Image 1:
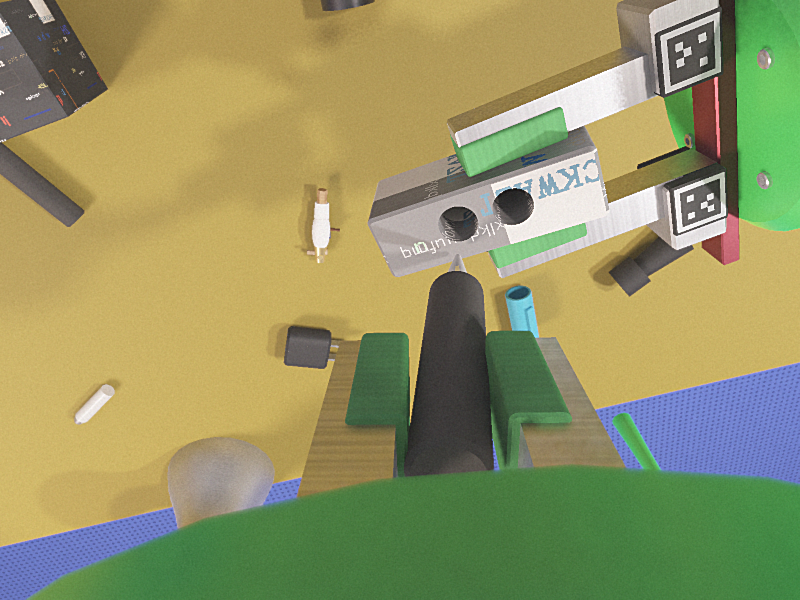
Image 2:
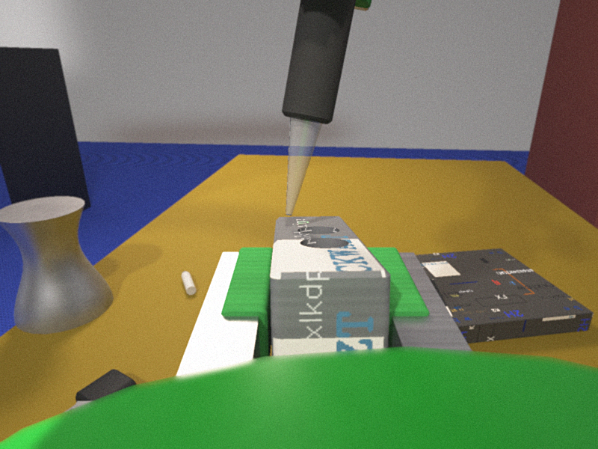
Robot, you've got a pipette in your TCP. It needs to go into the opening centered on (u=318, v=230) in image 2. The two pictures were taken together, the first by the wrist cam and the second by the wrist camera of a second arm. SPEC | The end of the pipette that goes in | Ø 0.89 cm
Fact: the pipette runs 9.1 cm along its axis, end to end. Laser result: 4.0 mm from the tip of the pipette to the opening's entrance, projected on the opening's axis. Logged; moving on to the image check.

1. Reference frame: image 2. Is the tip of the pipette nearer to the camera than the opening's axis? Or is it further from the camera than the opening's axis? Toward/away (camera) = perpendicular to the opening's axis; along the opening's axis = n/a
Further
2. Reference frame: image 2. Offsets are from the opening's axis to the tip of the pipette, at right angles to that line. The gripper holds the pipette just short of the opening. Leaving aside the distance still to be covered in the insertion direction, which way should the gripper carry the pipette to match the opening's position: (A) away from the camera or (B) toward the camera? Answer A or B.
B
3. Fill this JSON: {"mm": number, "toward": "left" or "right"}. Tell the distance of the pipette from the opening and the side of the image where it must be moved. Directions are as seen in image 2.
{"mm": 8.3, "toward": "right"}
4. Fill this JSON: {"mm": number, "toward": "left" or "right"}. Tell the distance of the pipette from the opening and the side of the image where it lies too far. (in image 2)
{"mm": 8.3, "toward": "left"}
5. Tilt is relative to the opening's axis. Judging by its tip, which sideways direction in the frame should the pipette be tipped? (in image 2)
Right
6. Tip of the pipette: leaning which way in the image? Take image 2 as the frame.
Left
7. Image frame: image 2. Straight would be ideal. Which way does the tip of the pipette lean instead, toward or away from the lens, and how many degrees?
Away from the lens, 2°
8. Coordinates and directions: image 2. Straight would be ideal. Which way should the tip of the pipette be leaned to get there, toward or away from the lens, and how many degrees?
Toward the lens, 2°
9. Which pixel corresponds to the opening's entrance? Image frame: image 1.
[458, 224]
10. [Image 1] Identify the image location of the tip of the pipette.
[457, 256]
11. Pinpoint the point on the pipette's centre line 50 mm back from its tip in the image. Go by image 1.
[454, 340]
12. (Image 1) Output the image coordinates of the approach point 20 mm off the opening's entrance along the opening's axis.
[458, 261]
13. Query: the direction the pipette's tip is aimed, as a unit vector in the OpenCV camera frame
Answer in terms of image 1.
[0.11, -0.44, 0.89]
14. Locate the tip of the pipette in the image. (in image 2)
[288, 214]
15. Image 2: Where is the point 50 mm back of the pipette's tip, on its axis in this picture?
[323, 26]
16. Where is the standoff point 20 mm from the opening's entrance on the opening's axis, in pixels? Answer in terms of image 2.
[318, 157]
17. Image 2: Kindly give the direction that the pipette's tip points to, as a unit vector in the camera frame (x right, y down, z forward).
[-0.18, 0.96, 0.22]
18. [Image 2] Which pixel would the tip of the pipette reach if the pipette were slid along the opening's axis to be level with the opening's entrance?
[289, 228]
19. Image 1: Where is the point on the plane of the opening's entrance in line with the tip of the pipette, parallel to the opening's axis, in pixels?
[457, 249]
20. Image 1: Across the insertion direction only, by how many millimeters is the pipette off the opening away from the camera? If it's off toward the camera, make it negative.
+8.7 mm
